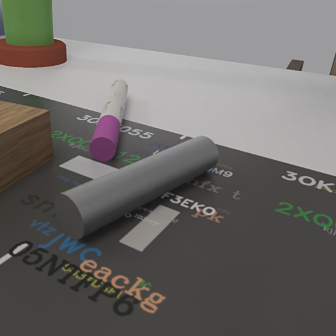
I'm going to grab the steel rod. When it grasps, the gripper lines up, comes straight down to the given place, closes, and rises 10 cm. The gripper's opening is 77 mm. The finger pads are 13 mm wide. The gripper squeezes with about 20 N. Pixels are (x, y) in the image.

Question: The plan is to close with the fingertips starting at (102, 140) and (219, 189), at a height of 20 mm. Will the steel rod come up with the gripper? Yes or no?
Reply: No
